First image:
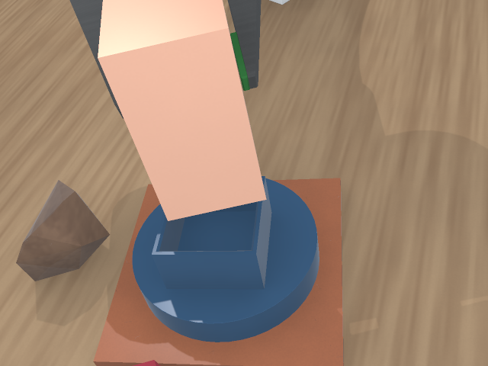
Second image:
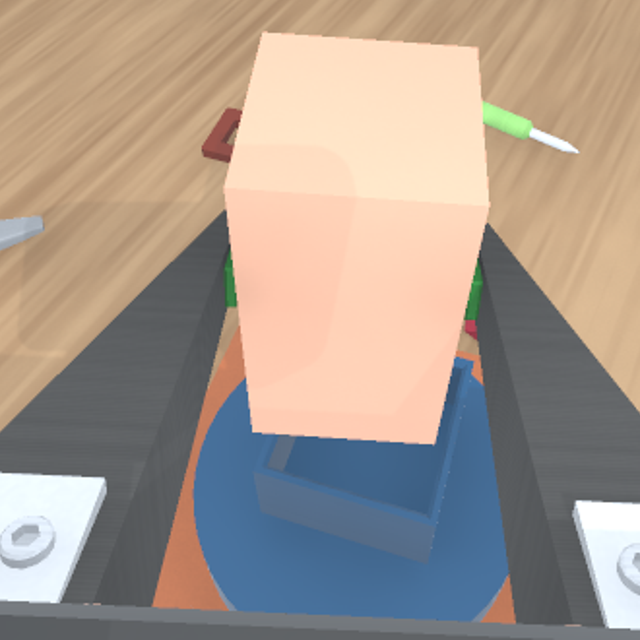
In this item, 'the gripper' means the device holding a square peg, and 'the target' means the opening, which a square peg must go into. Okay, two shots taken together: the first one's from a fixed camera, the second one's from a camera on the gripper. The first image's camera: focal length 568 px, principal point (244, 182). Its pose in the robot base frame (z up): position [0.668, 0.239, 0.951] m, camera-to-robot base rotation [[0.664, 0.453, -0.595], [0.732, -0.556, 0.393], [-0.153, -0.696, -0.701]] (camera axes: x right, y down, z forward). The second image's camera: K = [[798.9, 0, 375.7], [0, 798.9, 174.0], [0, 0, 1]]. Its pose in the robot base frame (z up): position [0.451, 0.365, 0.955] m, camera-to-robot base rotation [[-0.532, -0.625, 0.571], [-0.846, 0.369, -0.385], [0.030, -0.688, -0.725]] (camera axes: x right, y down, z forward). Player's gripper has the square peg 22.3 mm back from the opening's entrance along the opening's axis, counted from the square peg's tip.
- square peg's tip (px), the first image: (212, 175)
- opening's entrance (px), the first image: (210, 213)
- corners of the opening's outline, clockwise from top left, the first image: (176, 182), (259, 180), (250, 249), (158, 249)
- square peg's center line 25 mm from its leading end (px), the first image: (197, 126)
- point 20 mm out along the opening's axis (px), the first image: (200, 179)
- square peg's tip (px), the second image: (349, 359)
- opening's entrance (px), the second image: (369, 413)
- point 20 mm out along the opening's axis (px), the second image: (371, 370)
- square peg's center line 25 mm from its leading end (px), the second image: (353, 290)
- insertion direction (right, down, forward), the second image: [-0.03, 0.69, 0.73]
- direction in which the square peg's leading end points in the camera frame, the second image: [-0.05, 0.70, 0.71]
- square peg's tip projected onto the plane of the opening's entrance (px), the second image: (349, 407)
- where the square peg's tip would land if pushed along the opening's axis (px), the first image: (222, 213)

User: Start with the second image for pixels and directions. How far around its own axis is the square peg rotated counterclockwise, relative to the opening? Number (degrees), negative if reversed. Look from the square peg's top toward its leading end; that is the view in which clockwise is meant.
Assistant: 14

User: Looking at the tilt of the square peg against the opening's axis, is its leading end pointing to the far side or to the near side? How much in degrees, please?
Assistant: near side, 1°

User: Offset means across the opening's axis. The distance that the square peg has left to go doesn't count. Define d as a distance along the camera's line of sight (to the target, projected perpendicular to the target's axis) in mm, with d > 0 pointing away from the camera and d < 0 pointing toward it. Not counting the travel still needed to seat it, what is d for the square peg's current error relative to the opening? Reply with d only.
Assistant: 1.3

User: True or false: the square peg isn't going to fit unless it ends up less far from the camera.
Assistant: True

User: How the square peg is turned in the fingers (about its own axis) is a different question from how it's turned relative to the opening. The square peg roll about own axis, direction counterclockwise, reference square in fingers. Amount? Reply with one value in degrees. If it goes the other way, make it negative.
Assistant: -1

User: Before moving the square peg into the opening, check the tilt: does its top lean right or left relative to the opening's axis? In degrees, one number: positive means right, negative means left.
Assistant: 1

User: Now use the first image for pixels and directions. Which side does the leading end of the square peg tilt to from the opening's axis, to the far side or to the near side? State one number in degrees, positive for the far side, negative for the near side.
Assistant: 1

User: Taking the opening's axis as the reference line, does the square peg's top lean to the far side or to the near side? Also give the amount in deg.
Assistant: near side, 1°

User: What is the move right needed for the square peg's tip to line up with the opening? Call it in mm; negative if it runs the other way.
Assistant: -4.8

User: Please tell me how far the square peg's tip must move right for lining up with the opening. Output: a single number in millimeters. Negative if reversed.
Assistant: -4.8
